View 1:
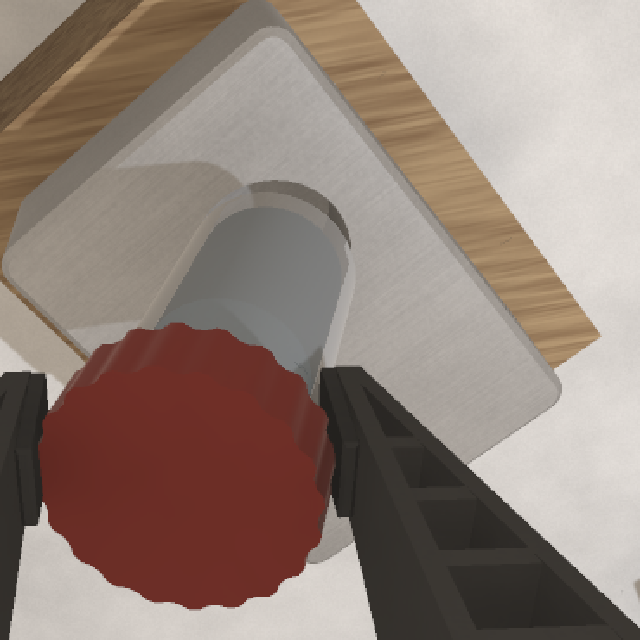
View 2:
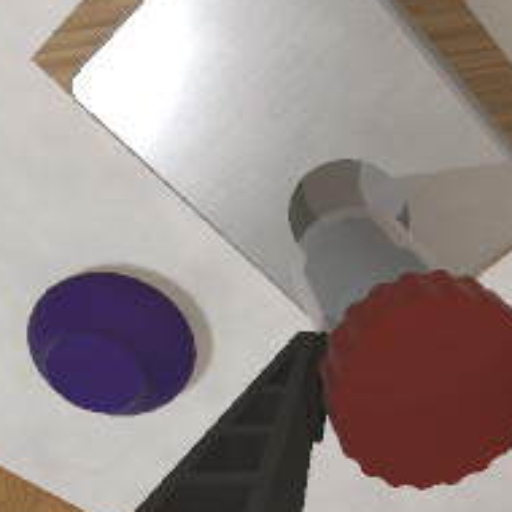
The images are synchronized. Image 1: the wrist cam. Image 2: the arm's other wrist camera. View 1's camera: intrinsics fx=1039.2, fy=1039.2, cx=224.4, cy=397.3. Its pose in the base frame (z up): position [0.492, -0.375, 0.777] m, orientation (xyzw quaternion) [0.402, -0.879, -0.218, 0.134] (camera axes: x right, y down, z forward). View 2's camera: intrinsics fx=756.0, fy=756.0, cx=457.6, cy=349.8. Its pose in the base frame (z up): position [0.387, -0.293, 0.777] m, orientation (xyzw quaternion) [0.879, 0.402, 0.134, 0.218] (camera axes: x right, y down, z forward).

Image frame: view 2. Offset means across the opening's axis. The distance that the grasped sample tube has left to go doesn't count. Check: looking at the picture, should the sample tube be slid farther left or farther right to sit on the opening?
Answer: Farther left
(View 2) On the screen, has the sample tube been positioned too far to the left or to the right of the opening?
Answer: It has been positioned too far to the right.
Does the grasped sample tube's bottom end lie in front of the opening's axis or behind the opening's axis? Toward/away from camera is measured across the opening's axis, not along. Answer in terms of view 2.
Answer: Behind
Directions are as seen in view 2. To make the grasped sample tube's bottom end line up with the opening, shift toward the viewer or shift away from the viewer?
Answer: Toward
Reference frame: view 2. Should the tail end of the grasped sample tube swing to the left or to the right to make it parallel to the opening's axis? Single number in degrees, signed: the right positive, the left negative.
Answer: -15
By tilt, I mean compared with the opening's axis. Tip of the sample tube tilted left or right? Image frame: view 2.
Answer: Left
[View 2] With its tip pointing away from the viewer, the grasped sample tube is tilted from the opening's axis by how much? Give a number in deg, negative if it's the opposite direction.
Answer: 6
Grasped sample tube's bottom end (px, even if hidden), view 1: (271, 270)
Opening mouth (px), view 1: (272, 257)
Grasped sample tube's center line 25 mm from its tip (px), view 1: (240, 343)
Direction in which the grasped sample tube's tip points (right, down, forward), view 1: [0.22, -0.52, 0.83]
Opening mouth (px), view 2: (349, 218)
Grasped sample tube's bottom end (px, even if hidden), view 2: (354, 265)
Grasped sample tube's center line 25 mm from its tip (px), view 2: (382, 307)
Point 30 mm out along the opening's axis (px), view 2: (340, 268)
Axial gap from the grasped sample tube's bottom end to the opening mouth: 17 mm
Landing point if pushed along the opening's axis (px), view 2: (358, 237)
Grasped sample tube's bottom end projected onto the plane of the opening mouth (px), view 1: (261, 233)
